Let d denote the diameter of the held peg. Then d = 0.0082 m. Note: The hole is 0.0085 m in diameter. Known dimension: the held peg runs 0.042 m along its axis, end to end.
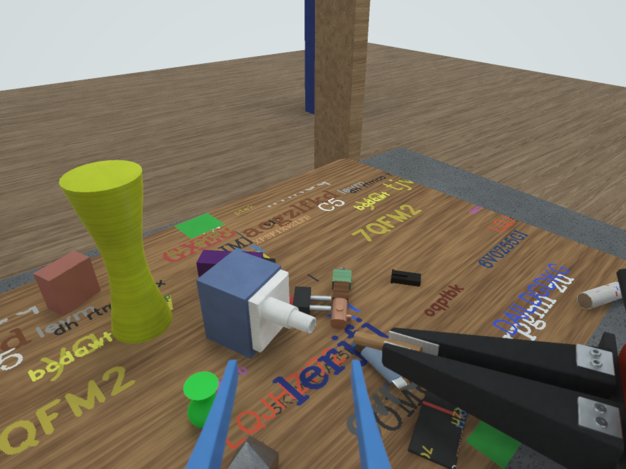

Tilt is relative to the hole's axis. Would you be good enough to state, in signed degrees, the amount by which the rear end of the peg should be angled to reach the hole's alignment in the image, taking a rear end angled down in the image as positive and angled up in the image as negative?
+6.9°

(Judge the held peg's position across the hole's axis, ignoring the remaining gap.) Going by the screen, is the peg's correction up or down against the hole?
The correction is down on the screen.

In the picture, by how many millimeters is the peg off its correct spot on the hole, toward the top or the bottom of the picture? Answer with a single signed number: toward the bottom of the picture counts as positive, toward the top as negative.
-3 mm

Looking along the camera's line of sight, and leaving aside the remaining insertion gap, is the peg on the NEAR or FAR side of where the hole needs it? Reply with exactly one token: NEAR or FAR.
FAR

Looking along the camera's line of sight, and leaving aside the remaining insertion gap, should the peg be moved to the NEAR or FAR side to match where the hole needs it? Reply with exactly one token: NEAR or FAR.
NEAR
